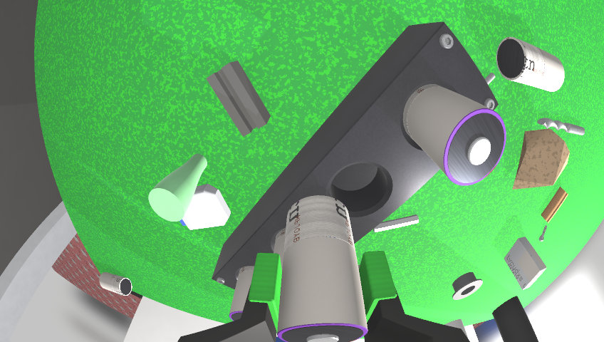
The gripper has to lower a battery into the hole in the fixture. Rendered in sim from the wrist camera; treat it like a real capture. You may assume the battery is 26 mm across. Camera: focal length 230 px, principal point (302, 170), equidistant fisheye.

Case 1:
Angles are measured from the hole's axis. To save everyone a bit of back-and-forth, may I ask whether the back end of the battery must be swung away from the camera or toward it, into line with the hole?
Toward
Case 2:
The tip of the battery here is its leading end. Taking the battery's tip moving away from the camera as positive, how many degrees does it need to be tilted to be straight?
3°
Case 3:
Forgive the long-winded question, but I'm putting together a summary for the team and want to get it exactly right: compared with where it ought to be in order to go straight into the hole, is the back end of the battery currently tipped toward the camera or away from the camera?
Away
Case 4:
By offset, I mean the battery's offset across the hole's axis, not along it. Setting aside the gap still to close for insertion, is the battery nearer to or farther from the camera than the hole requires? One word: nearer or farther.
farther
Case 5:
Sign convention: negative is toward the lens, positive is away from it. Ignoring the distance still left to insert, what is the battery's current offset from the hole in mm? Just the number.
2.4
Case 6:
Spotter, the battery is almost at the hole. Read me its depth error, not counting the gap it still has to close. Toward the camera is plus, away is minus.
-2.4 mm
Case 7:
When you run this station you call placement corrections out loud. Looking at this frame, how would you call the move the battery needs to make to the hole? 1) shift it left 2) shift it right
2
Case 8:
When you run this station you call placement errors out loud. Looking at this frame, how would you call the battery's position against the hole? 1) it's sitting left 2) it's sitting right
1
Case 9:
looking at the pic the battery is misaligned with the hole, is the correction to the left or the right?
to the right
